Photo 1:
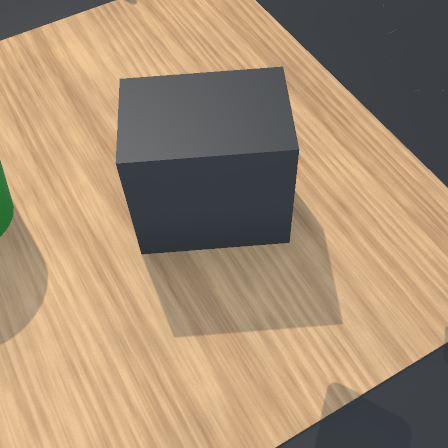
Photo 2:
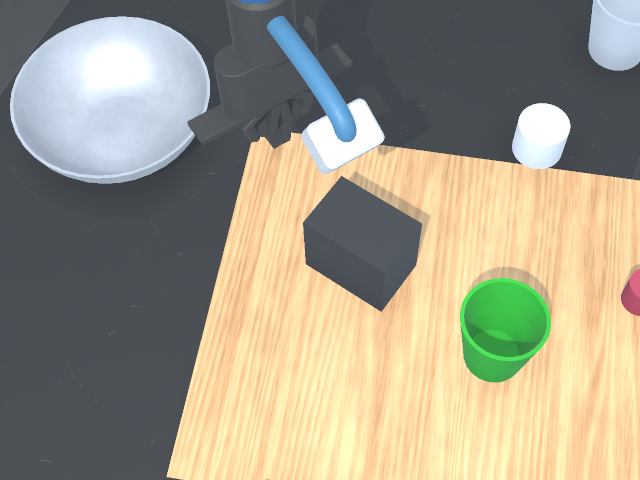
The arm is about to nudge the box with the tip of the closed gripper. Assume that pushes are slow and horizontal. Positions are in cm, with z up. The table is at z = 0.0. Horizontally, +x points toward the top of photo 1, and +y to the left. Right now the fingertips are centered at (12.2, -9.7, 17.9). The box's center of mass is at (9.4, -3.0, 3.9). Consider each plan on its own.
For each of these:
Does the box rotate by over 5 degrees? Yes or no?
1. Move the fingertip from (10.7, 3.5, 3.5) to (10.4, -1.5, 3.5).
Yes
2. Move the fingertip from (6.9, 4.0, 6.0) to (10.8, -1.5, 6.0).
Yes
